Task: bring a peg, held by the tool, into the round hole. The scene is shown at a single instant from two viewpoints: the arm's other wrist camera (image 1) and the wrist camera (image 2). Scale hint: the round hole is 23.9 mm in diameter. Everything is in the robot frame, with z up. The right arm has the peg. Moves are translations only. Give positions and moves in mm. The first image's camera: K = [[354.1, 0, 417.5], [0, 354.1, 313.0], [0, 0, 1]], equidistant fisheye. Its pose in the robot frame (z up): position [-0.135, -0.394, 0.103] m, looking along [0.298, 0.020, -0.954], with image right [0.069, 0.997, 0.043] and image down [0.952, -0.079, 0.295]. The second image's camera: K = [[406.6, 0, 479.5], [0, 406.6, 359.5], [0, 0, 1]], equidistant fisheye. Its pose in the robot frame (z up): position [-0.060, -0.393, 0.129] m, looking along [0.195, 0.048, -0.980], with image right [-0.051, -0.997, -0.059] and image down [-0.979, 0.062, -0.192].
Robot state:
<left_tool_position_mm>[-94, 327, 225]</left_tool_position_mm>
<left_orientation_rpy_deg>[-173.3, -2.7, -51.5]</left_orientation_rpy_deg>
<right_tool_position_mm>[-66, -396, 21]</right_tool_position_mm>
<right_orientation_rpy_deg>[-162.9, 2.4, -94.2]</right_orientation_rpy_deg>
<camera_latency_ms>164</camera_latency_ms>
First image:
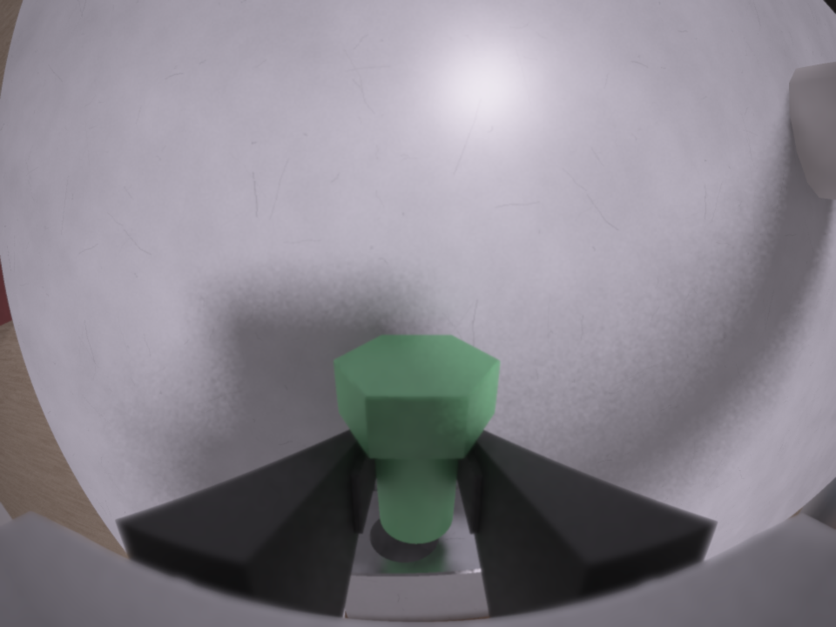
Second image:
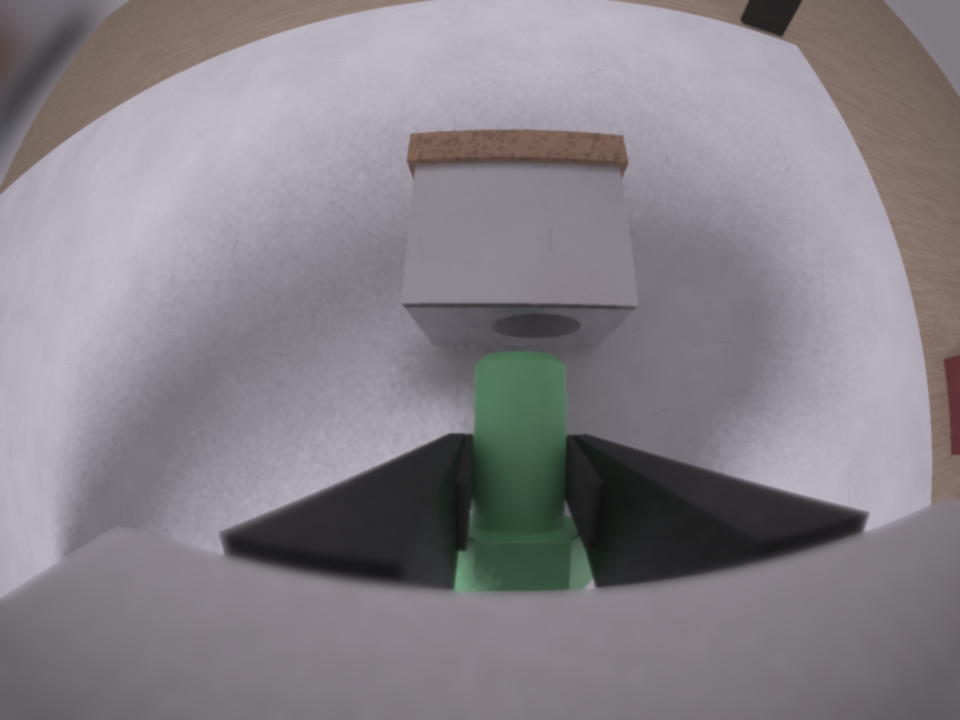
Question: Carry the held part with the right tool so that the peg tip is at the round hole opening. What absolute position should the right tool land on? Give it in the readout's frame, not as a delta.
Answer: [-58, -401, 21]
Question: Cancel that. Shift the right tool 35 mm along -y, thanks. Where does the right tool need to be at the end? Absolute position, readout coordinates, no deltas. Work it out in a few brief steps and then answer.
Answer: Now at [-66, -396, 21]
Move by [0, -35, 0]
x: -66 + 0 = -66
y: -396 - 35 = -431
z: 21 + 0 = 21
Answer: [-66, -431, 21]
